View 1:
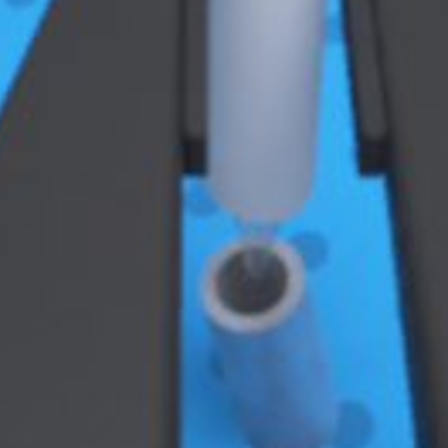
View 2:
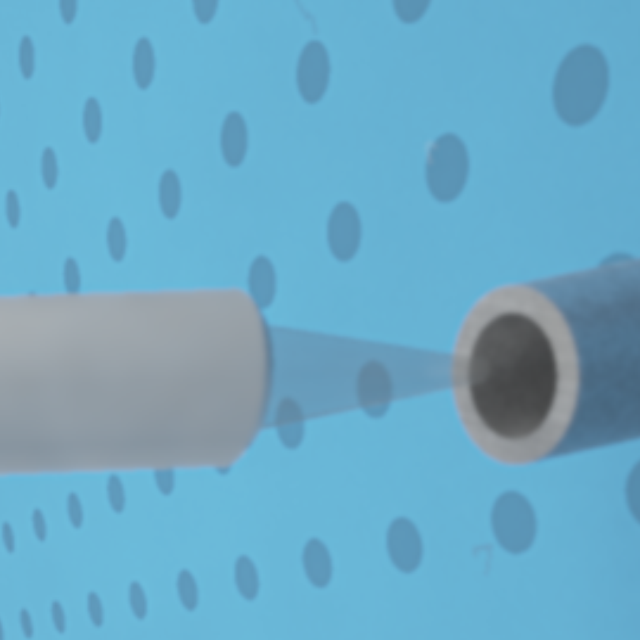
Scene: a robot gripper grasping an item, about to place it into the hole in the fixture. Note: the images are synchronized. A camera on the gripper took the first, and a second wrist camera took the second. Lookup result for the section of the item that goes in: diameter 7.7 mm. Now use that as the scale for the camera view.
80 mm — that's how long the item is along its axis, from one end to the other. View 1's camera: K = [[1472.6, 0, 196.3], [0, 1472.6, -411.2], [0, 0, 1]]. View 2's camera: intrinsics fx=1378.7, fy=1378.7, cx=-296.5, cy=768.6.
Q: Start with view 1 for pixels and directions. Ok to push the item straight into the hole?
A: Not yet. Swing the item's back end 10° left and 5° away from the camera, pivoting on its tip. Shift the item 1 mm left and 1 mm away from the camera. Then push it straight in.
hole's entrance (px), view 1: x=251, y=281
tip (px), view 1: x=256, y=273
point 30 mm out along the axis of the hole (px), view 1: x=203, y=108
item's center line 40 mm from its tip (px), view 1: x=264, y=40
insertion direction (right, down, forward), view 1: [0.19, 0.85, 0.49]
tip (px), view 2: x=483, y=370
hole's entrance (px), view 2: x=511, y=376
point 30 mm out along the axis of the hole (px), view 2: x=115, y=461
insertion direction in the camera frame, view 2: [0.97, -0.22, 0.10]
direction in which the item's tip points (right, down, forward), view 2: [1.00, -0.04, 0.03]
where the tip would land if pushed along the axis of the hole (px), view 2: x=507, y=365
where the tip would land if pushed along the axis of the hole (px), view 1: x=258, y=283
